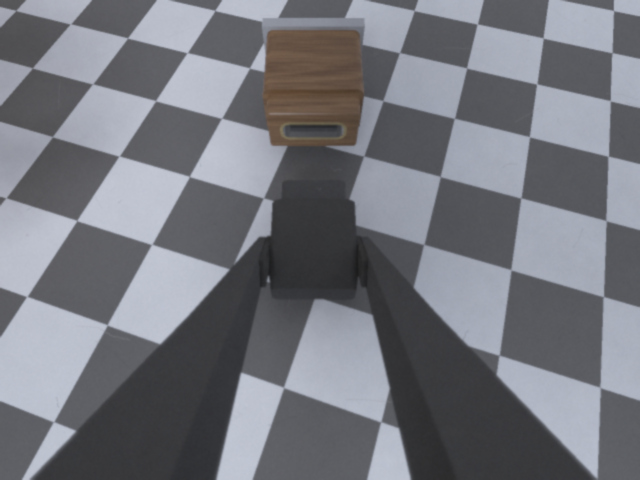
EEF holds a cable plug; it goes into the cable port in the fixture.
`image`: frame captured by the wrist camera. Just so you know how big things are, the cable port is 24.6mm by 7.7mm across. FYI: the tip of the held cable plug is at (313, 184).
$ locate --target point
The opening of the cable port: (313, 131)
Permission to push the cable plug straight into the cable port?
Yes. It's lined up and straight, so push it straight in.
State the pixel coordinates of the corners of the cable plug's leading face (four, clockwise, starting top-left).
(281, 179), (345, 179), (344, 190), (282, 189)
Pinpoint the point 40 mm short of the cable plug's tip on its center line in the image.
(313, 284)
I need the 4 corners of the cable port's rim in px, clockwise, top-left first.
(282, 124), (344, 124), (343, 137), (283, 137)
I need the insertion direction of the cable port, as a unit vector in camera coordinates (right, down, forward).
[0.00, -0.90, 0.43]
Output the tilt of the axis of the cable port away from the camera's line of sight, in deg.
49.3°
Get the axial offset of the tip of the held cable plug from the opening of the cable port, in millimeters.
26.2 mm
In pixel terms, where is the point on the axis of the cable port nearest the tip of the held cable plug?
(313, 185)
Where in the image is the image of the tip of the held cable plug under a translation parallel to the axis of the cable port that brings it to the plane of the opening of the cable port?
(313, 130)
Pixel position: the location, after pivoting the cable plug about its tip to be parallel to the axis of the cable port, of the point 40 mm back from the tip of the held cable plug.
(313, 284)
